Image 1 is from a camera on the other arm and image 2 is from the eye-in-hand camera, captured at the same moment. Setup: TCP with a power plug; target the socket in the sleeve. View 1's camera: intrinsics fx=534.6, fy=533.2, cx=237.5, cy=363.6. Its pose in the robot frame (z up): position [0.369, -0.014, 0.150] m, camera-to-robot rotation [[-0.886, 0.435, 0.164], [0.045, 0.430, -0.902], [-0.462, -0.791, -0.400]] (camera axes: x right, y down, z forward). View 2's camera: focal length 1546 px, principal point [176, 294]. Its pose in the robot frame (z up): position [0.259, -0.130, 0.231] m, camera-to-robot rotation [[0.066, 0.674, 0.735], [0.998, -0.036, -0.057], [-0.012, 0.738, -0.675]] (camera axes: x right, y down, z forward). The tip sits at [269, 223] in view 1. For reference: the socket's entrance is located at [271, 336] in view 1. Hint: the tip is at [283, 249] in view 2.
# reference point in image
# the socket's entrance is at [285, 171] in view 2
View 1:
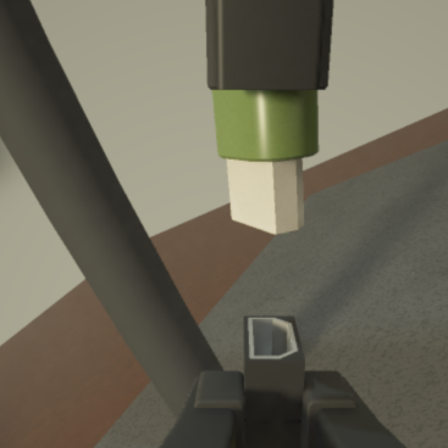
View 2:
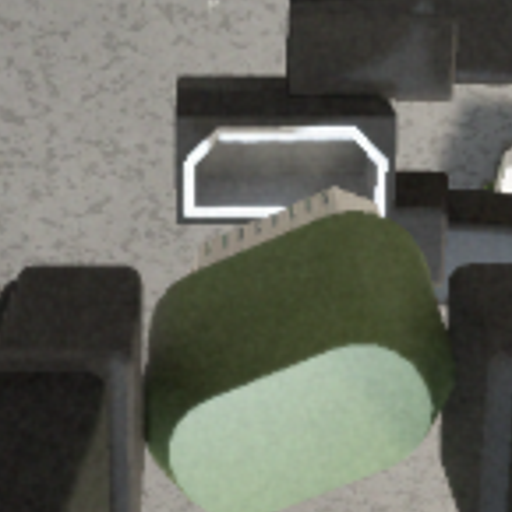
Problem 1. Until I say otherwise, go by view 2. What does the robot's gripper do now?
Tilt the power plug's tail end 5° closer to the camera, pivoting on its tip. Twist it 25° clockwise, as seen from its tail end. Move the power plug 2 mm right and 1 mm closer to the camera. Then guide it straight in.
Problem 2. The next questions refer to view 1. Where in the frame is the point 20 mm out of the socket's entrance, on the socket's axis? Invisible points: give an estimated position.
[274, 250]
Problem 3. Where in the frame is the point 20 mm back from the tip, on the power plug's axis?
[263, 120]
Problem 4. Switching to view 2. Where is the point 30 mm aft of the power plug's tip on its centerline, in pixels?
[295, 394]
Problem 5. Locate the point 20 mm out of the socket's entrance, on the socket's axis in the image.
[295, 223]
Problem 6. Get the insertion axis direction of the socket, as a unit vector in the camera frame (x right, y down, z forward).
[0.01, -0.34, 0.94]
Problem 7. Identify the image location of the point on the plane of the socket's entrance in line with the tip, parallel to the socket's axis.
[271, 180]
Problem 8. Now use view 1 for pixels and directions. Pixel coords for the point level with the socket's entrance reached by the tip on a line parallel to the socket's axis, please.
[266, 333]
